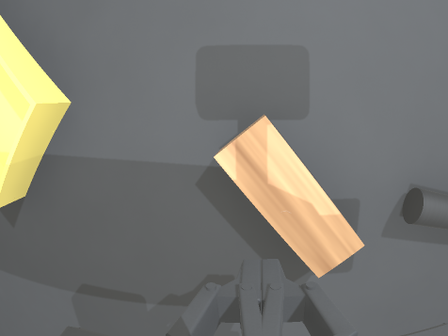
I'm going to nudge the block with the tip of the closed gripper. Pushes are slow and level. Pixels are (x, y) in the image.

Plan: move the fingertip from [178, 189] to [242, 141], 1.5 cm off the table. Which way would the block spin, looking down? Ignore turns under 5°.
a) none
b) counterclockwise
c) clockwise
c
